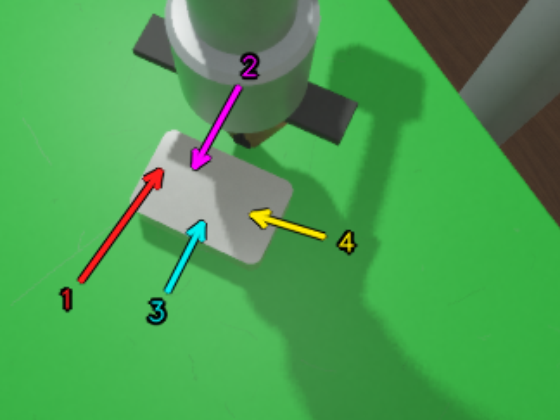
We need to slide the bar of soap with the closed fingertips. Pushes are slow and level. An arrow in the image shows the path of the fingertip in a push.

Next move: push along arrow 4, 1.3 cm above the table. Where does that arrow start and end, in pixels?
From (323, 236) to (253, 214)

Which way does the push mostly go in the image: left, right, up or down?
left

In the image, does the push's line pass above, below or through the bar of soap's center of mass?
Through it

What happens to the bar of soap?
It slides along with almost no turn.
